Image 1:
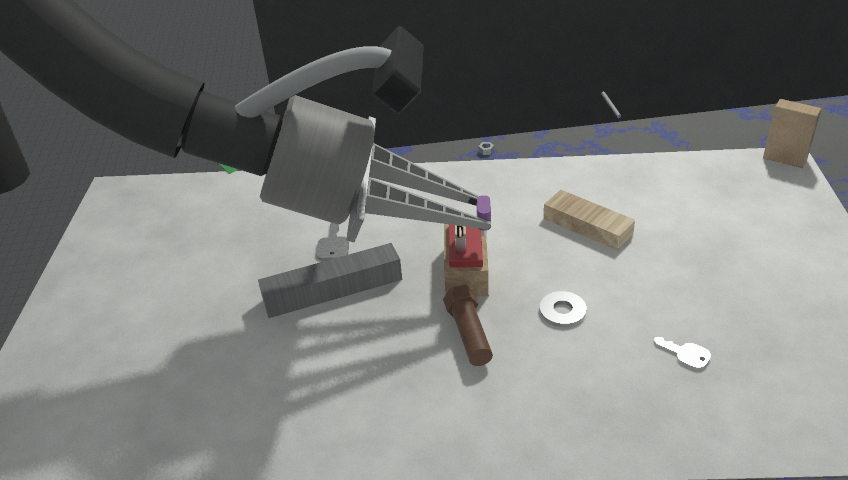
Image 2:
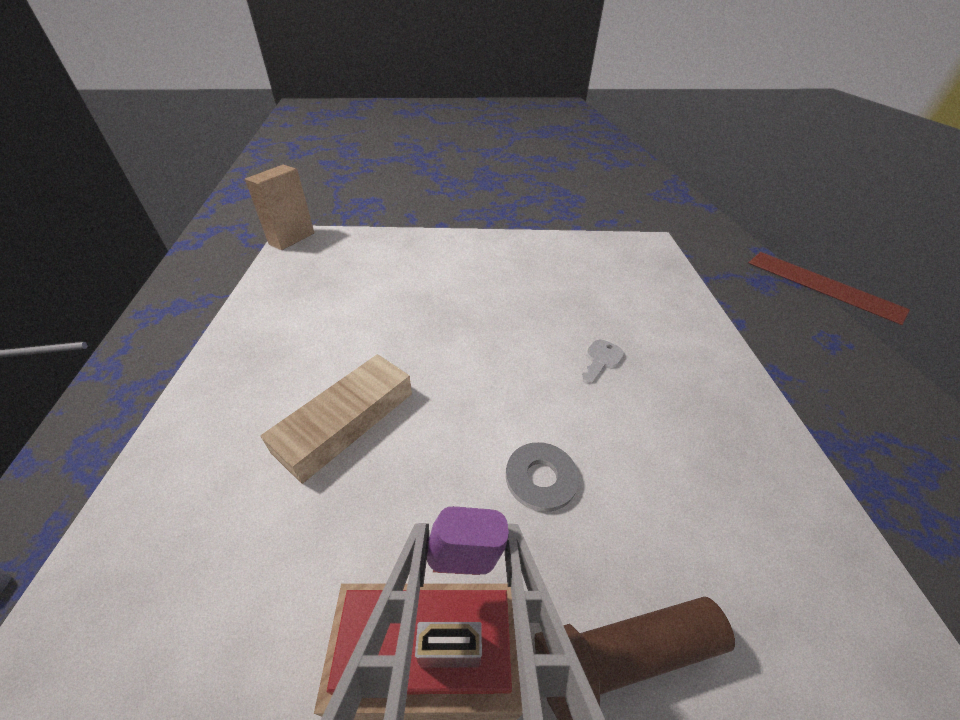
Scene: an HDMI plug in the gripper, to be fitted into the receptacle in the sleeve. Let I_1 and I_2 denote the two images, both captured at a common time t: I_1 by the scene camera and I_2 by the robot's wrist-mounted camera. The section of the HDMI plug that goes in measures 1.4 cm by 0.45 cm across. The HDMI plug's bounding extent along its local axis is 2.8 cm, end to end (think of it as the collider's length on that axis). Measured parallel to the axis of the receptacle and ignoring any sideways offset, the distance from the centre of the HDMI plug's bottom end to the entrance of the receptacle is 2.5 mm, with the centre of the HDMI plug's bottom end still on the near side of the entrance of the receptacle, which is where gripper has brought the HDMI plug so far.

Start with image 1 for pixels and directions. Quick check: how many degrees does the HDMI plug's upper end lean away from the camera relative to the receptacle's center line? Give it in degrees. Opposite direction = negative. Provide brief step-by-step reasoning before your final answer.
Tip at (483, 229)
20 mm back along its center line: (483, 211)
If it were straight, that would be at (483, 208)
The difference has a component of 2.7 px nearer to the camera
At about 0.82 px/mm, that's 2.7 / 0.82 = 3.3 mm
Its upper end leans asin(3.3 / 20) = 9° that way, so its tip points further from the camera
So: -9
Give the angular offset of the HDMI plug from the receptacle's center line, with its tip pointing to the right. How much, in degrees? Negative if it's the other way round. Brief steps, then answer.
Tip at (483, 229)
20 mm back along its center line: (483, 211)
If it were straight, that would be at (483, 208)
The difference has a component of 0.3 px to the right
At about 1.34 px/mm, that's 0.3 / 1.34 = 0.2 mm
Its upper end leans asin(0.2 / 20) = 1° that way, so its tip points to the left
So: -1
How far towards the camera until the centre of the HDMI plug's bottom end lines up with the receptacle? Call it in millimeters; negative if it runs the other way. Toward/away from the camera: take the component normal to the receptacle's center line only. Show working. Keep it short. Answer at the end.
Tip at (483, 229), receptacle at (460, 231)
Gap along the axis ≈ 2.5 mm
Pushed straight in, it lands at (483, 231)
Its miss has a component of 1.0 px nearer to the camera
Scale that way ≈ 0.83 px/mm
Offset = 1.0 / 0.83 = 1.2 mm
So: -1.2
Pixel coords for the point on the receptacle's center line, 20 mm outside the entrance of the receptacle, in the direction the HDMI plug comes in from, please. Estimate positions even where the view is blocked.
(459, 210)
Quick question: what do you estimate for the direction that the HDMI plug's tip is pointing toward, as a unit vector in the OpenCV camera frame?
[0.05, 0.66, 0.75]
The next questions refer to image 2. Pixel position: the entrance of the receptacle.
(449, 639)
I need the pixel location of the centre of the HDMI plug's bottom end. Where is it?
(456, 566)
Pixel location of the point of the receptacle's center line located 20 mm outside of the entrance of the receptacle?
(447, 619)
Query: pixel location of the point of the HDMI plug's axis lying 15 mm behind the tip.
(464, 546)
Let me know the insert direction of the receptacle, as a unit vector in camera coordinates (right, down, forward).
[-0.03, 0.71, 0.71]
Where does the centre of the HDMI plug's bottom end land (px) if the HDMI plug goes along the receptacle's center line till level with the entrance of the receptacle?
(456, 568)
